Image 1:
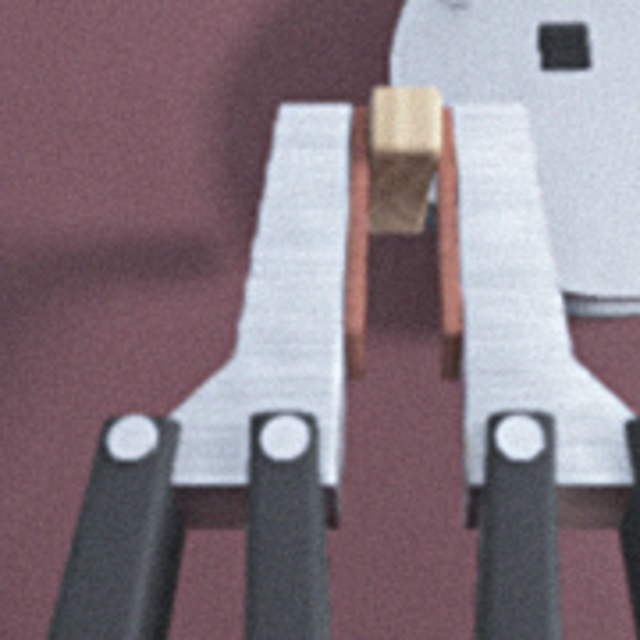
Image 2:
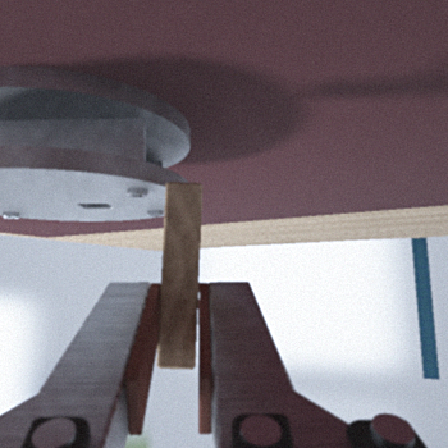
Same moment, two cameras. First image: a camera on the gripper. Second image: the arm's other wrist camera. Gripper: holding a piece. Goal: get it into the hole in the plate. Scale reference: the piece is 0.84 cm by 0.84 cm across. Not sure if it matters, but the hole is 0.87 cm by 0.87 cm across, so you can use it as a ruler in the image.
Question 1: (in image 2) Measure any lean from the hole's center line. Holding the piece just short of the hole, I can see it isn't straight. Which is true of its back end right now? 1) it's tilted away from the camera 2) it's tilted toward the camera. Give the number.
1

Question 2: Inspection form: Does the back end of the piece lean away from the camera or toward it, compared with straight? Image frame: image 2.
The back end leans 2° away from the camera.

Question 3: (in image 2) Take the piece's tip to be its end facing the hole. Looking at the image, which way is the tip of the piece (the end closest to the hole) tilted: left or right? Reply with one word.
right

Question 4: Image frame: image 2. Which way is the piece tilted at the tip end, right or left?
Right

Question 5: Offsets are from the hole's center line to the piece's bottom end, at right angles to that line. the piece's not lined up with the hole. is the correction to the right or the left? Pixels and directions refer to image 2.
to the left

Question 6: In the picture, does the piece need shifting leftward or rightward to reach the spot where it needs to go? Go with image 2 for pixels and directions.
It needs shifting leftward.

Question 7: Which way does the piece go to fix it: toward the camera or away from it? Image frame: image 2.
Away from the camera, 31.9 mm.
